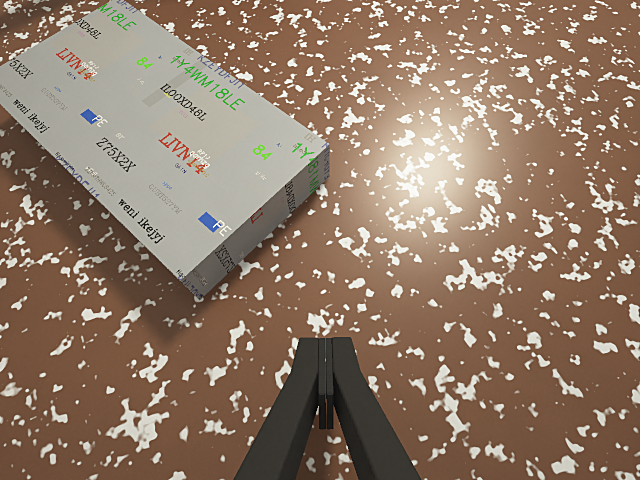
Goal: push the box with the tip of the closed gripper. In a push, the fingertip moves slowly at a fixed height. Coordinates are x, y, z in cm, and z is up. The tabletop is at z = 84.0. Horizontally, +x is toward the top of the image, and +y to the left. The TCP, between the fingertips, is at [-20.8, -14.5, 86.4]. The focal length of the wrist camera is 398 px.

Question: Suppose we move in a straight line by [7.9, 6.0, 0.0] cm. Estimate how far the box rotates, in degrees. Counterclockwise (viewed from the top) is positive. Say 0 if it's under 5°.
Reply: 0

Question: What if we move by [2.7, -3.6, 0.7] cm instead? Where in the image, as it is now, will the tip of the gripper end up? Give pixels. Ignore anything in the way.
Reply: [411, 283]

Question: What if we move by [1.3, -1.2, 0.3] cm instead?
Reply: [355, 320]
